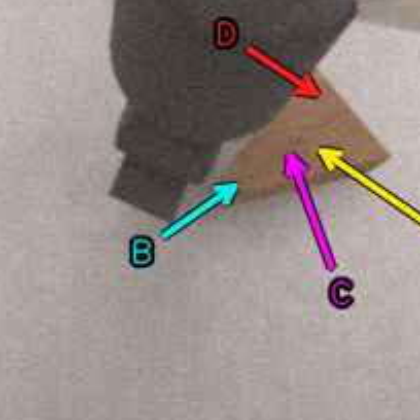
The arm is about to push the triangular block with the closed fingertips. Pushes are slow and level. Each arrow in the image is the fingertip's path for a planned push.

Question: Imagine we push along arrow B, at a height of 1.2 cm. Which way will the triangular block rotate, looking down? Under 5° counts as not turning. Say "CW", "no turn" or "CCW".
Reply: no turn
